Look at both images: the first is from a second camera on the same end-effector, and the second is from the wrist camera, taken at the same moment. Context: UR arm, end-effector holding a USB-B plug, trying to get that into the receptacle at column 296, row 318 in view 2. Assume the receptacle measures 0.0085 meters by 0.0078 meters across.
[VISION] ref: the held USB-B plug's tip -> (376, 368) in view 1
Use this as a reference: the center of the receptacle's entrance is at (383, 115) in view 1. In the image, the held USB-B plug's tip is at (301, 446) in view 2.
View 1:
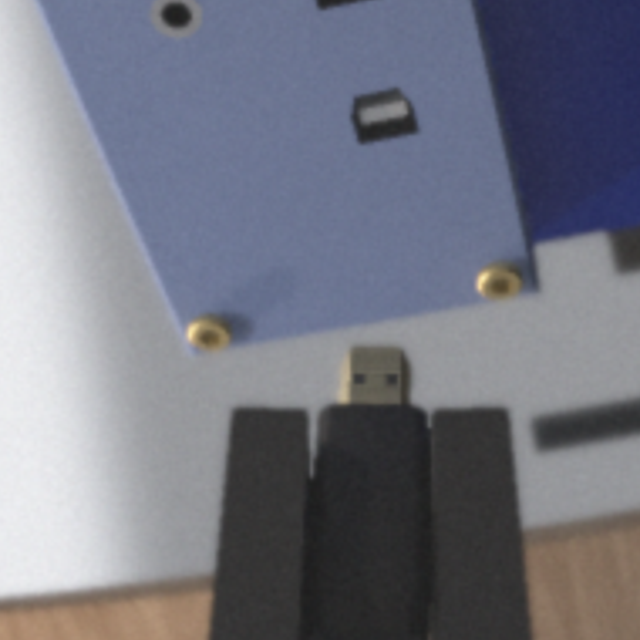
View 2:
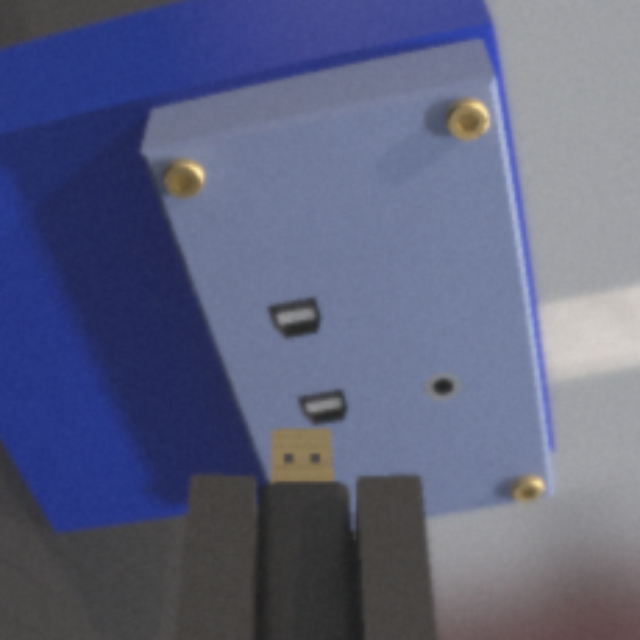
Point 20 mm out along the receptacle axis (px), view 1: (384, 207)
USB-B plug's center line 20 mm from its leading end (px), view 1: (371, 500)
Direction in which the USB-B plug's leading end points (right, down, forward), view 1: [0.03, -0.58, 0.81]
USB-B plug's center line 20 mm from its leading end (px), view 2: (305, 561)
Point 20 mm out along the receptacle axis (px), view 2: (295, 397)
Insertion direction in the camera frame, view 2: [0.00, -0.61, 0.80]
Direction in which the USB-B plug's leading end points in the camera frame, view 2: [-0.03, -0.63, 0.78]
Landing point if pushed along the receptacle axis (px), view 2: (301, 279)
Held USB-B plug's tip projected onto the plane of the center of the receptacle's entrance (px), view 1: (375, 166)
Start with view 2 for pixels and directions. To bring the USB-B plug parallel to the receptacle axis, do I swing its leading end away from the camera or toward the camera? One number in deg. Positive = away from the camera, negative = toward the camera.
2
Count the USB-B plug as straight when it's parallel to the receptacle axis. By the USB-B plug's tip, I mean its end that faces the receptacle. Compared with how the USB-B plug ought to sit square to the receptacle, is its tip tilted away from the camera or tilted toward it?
Toward it
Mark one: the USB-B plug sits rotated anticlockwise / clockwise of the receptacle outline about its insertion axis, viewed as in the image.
clockwise
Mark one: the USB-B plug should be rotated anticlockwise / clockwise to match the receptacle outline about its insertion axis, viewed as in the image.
anticlockwise
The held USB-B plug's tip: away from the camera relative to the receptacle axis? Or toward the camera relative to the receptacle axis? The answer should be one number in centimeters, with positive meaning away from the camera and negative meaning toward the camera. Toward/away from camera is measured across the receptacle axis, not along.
-0.83
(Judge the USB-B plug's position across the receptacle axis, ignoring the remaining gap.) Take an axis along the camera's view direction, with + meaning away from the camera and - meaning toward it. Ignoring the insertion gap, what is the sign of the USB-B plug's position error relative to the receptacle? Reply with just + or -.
-
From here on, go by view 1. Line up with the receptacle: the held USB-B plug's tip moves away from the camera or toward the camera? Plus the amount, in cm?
0.83 cm toward
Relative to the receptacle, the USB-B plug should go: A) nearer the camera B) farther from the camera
A
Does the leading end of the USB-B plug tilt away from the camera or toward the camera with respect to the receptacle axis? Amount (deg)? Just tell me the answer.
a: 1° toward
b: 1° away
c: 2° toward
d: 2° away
d
